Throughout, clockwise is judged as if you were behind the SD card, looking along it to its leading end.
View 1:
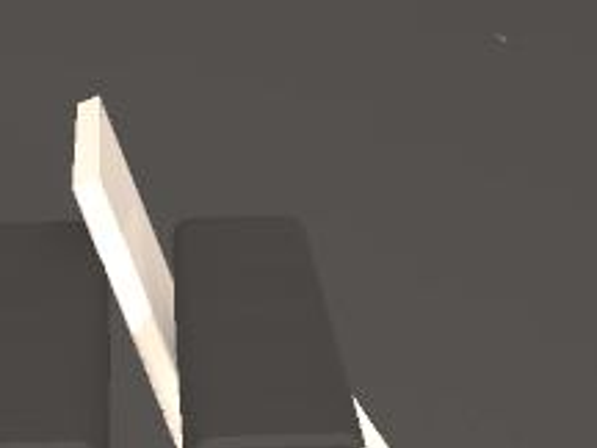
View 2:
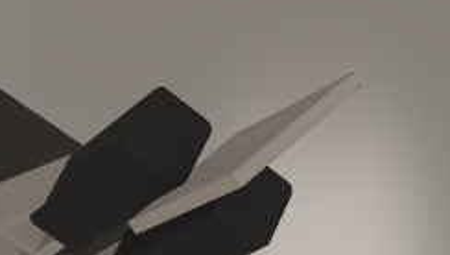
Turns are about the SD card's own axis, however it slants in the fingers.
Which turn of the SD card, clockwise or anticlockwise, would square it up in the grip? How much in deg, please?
clockwise, 20°

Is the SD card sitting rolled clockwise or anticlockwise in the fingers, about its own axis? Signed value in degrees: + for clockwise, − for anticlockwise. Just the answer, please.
-20
